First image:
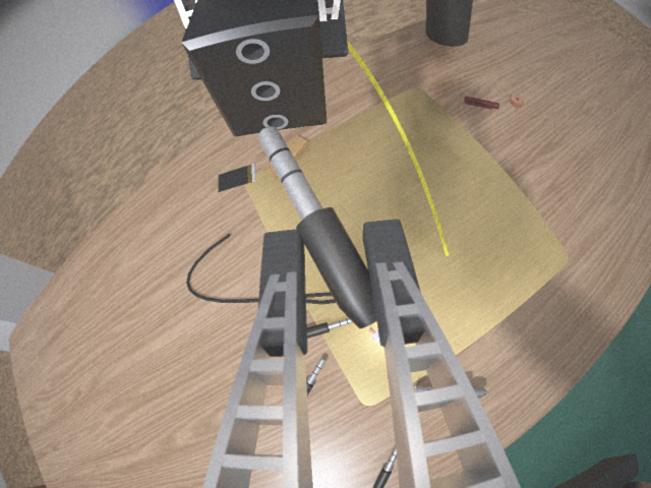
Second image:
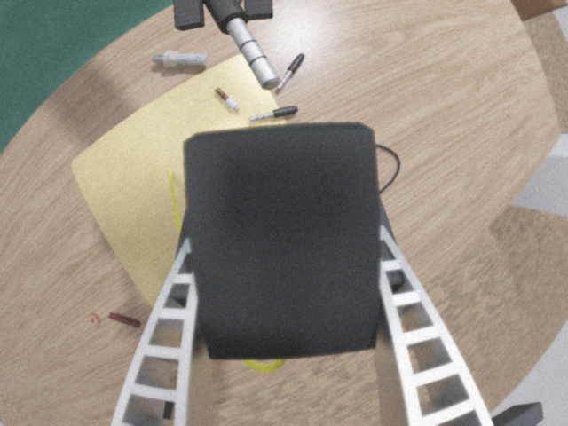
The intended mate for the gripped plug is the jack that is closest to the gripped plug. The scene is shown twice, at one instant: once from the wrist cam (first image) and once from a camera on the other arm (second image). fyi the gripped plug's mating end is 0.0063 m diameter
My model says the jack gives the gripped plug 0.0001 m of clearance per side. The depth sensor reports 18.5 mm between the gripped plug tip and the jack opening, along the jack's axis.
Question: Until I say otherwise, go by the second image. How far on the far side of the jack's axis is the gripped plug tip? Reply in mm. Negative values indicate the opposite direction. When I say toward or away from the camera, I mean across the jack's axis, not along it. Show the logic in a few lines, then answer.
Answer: The second image: leading end at (272, 86), jack at (279, 146)
The first image: leading end at (266, 131), jack at (265, 91)
Let g be the gap along the axis, d the offset away from the second image's camera, and s the offset to the right in the second image
s ≈ -0.9 mm
In the second image it looks 18.5 mm out along the axis: 0.98 g - 0.19 d = 18.5
In the first image it looks 11.9 mm out along the axis: 0.73 g + 0.67 d + 0.16 s = 11.9
Solving: g = 18.5 mm, d = -2.1 mm
Answer: -2.1
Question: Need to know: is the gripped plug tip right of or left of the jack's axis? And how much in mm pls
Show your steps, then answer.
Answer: Leading end at (272, 86), jack at (279, 146)
Gap along the axis ≈ 18.5 mm
Pushed straight in, it lands at (276, 145)
Its miss has a component of 3.2 px left
Scale that way ≈ 3.47 px/mm
Offset = 3.2 / 3.47 = 0.9 mm
Answer: 0.9 mm left
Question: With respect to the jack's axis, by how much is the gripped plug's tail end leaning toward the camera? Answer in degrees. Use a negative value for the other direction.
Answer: -4
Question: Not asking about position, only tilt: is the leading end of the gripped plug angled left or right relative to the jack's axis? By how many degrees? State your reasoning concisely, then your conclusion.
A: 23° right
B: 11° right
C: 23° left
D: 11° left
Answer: Leading end at (272, 86)
30 mm back along its center line: (234, 23)
If it were straight, that would be at (267, 11)
The difference has a component of 34.6 px left
At about 2.96 px/mm, that's 34.6 / 2.96 = 11.7 mm
Its tail end leans asin(11.7 / 30) = 23° that way, so its leading end points right
Answer: A
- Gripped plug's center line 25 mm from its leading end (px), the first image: (305, 202)
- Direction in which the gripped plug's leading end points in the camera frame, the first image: [-0.48, -0.87, 0.16]
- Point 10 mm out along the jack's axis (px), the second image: (277, 113)
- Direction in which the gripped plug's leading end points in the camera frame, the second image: [0.45, 0.89, 0.00]
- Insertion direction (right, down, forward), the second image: [0.06, 1.00, 0.07]
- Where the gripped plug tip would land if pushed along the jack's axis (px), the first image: (267, 86)
